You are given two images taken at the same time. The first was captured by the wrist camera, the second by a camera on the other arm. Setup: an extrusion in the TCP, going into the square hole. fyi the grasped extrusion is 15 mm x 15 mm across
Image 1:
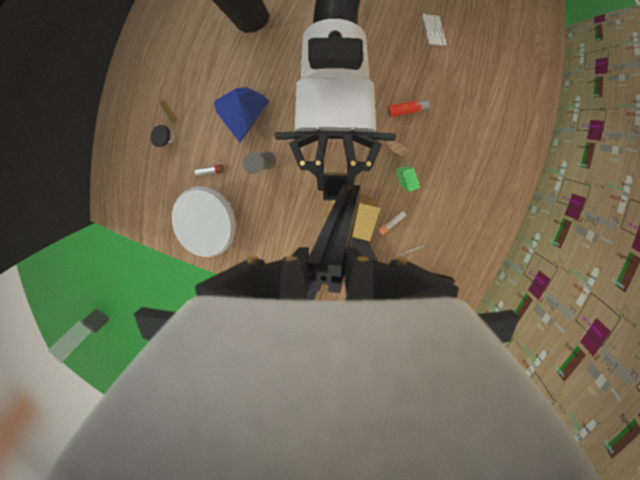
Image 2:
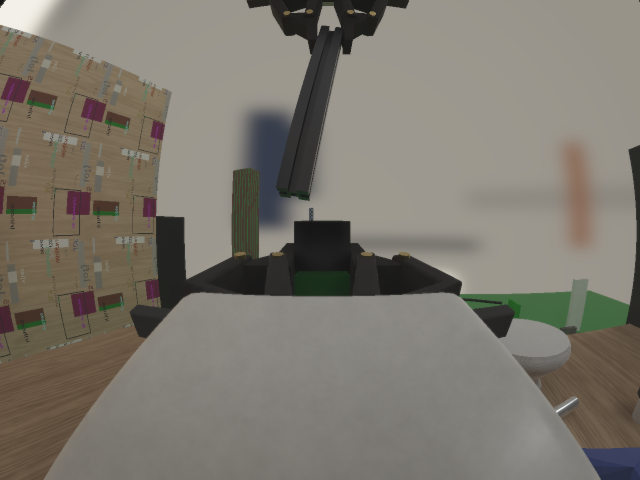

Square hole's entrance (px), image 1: (335, 187)
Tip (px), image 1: (351, 192)
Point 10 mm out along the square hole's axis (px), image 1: (335, 189)
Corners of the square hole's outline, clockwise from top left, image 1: (326, 179), (344, 179), (344, 196), (326, 196)
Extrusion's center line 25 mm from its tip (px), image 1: (348, 202)
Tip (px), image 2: (293, 194)
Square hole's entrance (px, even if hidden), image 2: (322, 221)
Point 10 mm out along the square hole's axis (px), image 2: (322, 200)
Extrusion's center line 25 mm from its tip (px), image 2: (303, 148)
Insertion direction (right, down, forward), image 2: [0.00, 1.00, 0.06]
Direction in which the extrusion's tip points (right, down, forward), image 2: [-0.17, 0.98, -0.10]
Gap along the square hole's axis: 13.1 mm
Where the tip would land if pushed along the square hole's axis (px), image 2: (293, 221)
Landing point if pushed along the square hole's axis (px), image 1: (350, 190)

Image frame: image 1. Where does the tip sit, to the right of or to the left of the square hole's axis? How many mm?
Right, 13.7 mm

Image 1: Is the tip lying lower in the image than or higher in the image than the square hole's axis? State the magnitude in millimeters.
Lower, 2.5 mm

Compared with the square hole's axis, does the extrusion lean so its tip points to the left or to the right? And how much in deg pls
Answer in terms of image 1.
Right, 10 degrees

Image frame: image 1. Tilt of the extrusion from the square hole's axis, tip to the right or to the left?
Right

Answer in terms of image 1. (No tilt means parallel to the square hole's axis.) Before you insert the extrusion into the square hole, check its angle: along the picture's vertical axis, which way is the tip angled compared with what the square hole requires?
Up

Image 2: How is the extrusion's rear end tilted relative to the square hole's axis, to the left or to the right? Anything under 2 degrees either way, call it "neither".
Right

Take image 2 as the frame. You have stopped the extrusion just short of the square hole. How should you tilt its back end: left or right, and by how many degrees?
Left, 10°
